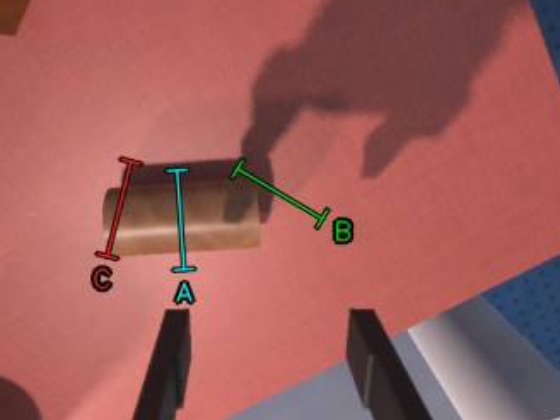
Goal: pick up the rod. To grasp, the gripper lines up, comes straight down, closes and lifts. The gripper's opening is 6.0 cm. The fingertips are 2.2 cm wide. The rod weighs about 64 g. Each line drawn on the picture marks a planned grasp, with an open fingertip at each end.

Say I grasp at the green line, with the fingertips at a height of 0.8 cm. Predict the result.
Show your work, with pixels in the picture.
Open fingertips: (237, 168) and (322, 218)
Way in: a finger hits the rod at (226, 195).
Answer: A finger hits the rod on the way in.
